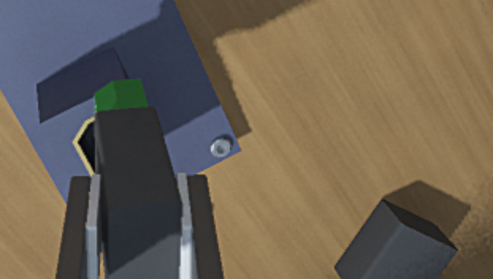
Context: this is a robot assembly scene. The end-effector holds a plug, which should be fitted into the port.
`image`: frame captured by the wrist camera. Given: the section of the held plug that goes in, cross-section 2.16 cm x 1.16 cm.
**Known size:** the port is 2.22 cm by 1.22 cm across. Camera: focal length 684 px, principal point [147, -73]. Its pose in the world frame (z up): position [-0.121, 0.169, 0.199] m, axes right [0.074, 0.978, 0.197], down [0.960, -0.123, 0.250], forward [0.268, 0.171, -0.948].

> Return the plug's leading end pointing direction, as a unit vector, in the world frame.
[-0.09, 0.05, -0.99]
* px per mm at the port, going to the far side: 3.3
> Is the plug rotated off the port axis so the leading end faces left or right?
right
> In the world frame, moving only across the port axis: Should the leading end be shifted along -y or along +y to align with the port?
-y
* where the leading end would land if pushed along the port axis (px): [115, 110]
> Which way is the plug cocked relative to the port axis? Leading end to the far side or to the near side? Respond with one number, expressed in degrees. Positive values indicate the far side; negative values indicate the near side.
-4.9
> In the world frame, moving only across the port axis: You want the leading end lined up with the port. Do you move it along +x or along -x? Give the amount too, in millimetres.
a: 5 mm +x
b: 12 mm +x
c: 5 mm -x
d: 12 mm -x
b
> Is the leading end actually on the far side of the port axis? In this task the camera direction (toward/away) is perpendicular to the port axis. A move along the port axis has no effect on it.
no
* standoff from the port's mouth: 3 mm
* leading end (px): [117, 116]
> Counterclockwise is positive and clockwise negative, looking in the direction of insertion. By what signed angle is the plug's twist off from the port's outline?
-23.2°
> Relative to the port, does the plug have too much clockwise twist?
Yes.
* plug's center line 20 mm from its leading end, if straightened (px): [131, 162]
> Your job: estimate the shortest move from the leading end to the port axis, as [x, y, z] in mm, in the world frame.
[12.4, -2.4, 0.0]
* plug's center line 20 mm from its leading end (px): [127, 169]
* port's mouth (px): [110, 154]
